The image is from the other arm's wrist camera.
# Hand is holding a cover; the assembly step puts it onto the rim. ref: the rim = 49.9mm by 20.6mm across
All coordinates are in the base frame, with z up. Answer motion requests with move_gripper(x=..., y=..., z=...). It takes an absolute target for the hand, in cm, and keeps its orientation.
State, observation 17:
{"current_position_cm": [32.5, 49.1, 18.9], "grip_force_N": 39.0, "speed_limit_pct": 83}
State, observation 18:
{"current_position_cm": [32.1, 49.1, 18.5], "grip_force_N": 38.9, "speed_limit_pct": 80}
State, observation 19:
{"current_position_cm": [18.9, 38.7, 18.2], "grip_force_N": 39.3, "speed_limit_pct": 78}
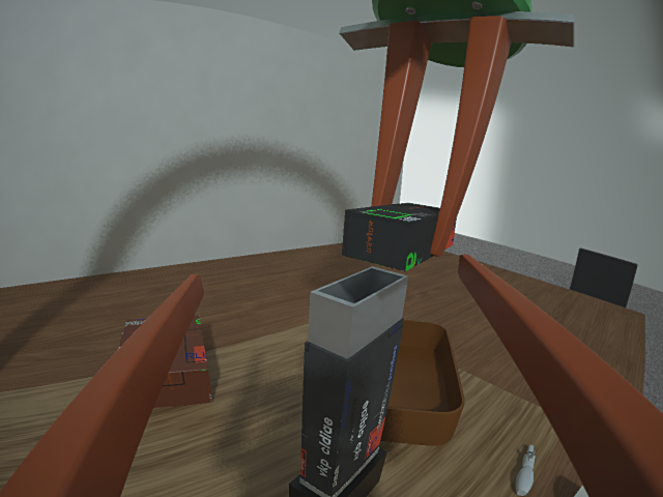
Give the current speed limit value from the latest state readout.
78%
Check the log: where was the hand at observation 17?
[32.5, 49.1, 18.9]
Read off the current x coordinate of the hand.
18.9
